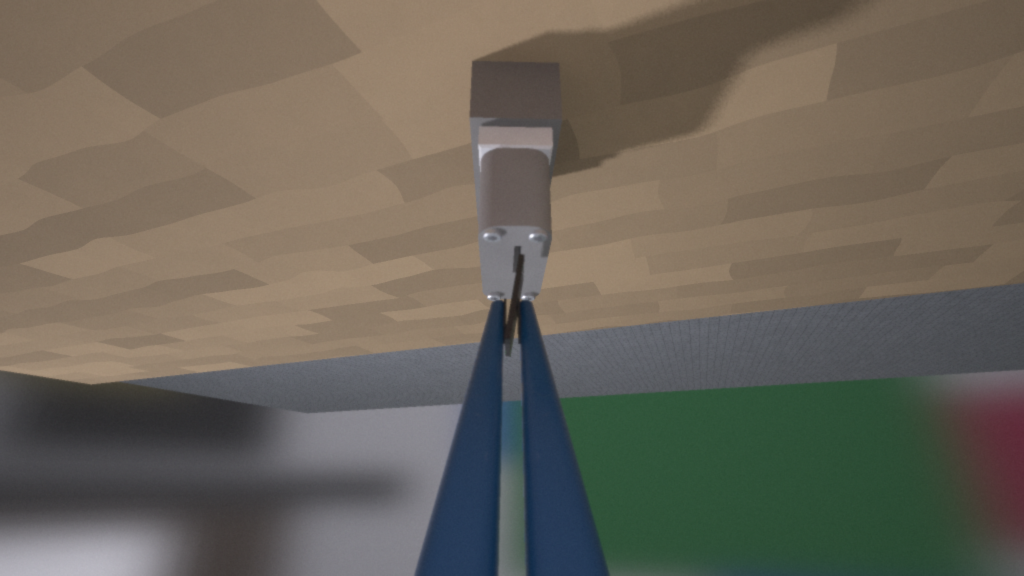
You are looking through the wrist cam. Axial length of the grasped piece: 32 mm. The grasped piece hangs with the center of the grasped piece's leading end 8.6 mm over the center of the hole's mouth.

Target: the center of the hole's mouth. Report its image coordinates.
[516, 260]

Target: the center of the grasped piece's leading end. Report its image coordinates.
[521, 268]

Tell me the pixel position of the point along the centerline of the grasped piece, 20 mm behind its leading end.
[513, 316]

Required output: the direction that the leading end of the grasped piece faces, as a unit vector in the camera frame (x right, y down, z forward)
[0.16, -0.91, 0.38]

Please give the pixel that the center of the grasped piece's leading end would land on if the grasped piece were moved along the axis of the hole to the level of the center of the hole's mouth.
[521, 248]

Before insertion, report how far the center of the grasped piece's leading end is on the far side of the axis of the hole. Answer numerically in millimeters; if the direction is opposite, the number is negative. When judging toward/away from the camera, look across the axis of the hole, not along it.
-10.7

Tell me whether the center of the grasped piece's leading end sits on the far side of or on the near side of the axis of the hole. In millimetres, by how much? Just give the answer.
10.7 mm to the near side

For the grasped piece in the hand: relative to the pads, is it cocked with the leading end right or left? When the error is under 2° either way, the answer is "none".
right

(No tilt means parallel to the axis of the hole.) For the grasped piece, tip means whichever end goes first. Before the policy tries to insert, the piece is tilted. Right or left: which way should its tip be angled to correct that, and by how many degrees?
Left, 9 degrees

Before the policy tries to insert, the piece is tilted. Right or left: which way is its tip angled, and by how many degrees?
Right, 9 degrees
